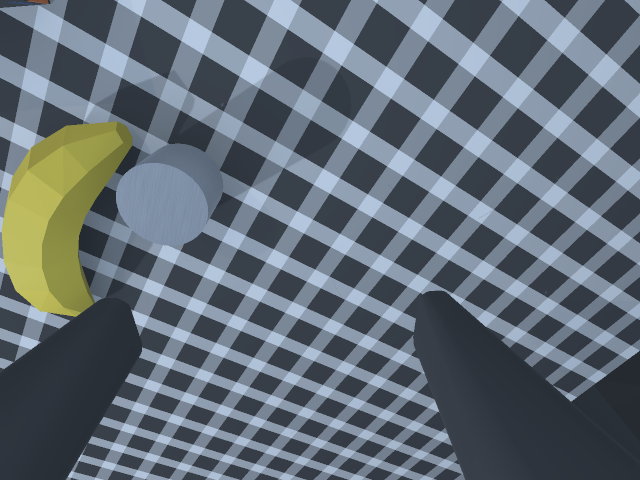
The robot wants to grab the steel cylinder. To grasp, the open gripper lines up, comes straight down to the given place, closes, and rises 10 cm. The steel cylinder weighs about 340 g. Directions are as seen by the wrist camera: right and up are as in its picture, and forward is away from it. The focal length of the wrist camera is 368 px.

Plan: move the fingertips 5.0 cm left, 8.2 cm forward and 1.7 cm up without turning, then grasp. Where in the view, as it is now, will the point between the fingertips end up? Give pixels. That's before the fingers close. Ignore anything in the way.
(186, 244)

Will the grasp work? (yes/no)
no

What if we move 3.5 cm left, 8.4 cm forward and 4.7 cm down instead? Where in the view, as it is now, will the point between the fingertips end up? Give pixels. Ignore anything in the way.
(222, 385)

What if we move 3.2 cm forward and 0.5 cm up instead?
(288, 284)
